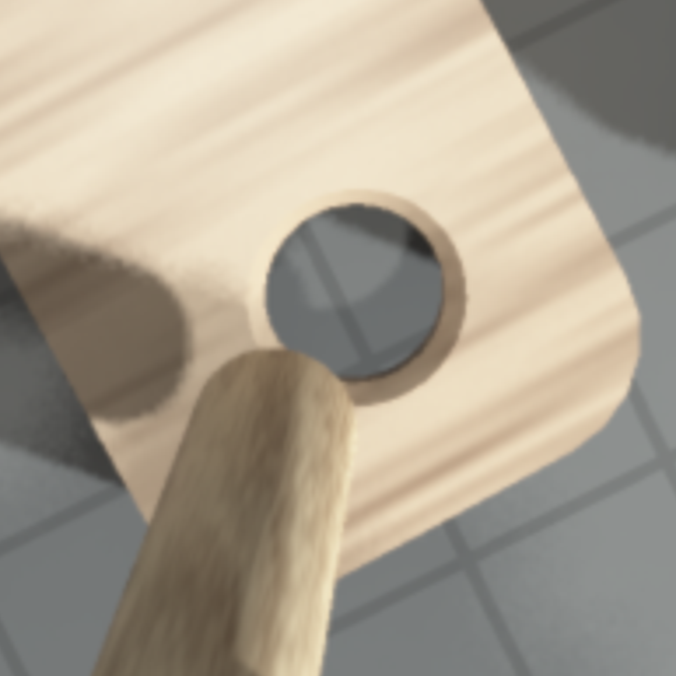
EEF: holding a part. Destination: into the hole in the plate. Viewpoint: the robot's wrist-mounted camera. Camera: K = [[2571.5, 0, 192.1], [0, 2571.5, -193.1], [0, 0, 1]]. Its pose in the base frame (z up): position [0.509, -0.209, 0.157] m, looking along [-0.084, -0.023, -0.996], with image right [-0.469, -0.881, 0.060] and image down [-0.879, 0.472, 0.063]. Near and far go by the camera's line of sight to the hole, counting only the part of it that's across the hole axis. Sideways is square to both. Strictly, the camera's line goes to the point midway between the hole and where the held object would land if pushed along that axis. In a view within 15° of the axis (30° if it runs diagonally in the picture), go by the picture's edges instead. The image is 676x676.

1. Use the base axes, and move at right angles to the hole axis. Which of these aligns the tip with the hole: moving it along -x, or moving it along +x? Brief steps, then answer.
Move right ≈ 10.3 mm, along [-0.12, -0.99, 0.00]
Move to the far side ≈ -5.4 mm, along [-0.99, 0.12, 0.00]
x: 10.3 × -0.12 + -5.4 × -0.99 = 4.1 mm
Final answer: +x
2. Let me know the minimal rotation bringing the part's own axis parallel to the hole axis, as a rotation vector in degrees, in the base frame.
[9, -5, 0]
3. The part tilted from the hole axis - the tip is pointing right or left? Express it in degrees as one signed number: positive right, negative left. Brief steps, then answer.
Tip at (275, 425)
50 mm back along its center line: (212, 658)
If it were straight, that would be at (348, 663)
The difference has a component of 124.5 px left
At about 15.74 px/mm, that's 124.5 / 15.74 = 7.9 mm
Its back end leans asin(7.9 / 50) = 9° that way, so its tip points right
Final answer: 9
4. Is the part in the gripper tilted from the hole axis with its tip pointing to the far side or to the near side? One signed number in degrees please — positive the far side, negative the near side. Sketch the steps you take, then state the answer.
Tip at (275, 425)
50 mm back along its center line: (212, 658)
If it were straight, that would be at (348, 663)
The difference has a component of 50.5 px to the near side
At about 15.25 px/mm, that's 50.5 / 15.25 = 3.3 mm
Its back end leans asin(3.3 / 50) = 4° that way, so its tip points to the far side
Final answer: 4
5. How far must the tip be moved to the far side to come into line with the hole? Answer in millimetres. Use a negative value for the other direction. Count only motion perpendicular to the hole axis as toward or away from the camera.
-5.4
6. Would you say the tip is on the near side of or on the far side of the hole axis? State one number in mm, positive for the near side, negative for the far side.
-5.4
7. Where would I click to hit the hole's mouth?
(357, 298)
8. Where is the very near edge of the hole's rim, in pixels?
(324, 214)
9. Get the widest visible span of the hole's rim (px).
183 px
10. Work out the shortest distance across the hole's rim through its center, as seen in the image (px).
178 px
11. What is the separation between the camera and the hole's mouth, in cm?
22.5 cm
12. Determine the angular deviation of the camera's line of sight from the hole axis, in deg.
16 deg
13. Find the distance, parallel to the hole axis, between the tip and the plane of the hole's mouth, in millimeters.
7.2 mm
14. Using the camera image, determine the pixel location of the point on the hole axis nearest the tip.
(368, 320)
